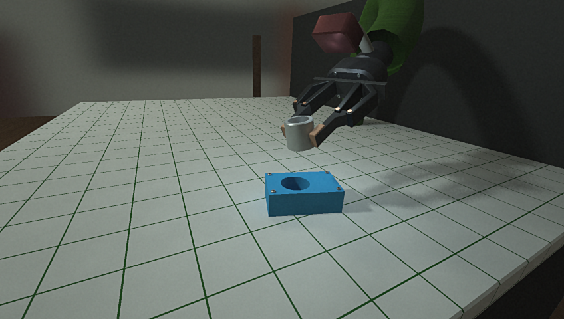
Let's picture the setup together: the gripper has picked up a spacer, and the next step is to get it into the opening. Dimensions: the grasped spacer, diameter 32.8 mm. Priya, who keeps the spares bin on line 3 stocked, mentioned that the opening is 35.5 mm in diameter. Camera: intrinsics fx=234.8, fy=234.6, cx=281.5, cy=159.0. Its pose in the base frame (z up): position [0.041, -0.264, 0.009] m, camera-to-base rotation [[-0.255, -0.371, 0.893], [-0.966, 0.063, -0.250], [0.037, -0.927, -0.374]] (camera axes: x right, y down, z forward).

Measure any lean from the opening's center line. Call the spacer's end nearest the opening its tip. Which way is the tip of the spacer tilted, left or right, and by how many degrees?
Right, 10 degrees
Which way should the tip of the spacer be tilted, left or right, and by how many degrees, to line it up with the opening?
Left, 10 degrees
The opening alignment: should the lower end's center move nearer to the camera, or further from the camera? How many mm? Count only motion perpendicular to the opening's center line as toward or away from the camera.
Hard to tell from this view: probably between 9.0 mm nearer and 2.0 mm further. A closer look or another angle would help.
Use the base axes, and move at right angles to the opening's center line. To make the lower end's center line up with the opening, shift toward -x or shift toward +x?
-x
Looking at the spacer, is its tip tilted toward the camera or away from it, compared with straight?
away
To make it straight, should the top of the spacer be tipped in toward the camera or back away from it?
It should be tipped 4 degrees back away from the camera.
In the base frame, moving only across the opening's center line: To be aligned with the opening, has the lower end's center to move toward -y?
No
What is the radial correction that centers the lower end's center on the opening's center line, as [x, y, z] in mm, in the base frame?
[-3.4, 5.8, 0.0]
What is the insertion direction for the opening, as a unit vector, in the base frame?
[0.00, 0.00, -1.00]
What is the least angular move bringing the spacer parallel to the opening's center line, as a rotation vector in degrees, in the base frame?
[11, 0, 0]
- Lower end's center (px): (301, 145)
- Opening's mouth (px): (295, 183)
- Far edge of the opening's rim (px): (295, 176)
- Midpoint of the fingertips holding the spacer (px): (298, 136)
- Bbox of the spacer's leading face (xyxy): [287, 140, 315, 151]
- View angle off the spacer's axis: 68 degrees
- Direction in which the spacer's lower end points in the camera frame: [0.15, 0.90, 0.42]
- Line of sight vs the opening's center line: 62 degrees
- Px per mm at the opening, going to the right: 0.8
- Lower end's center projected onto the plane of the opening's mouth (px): (298, 181)
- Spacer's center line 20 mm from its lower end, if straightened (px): (302, 128)
